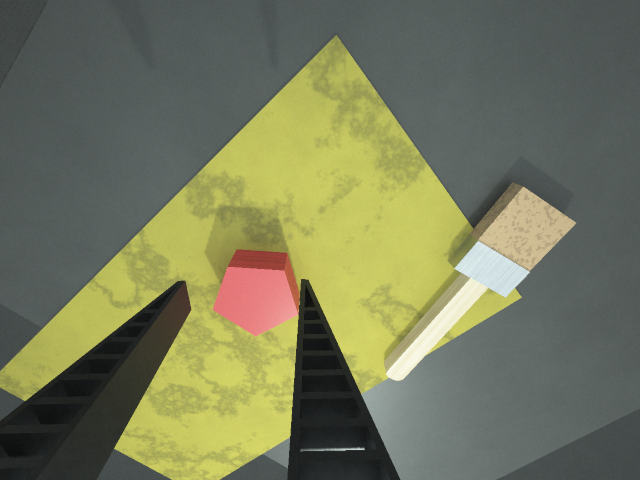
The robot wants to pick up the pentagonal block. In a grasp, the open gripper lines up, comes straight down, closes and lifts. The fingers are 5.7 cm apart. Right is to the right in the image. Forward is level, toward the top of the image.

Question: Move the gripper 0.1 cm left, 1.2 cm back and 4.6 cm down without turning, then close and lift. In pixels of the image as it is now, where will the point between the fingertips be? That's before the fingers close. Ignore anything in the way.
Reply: (258, 270)

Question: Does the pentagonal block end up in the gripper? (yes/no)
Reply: no
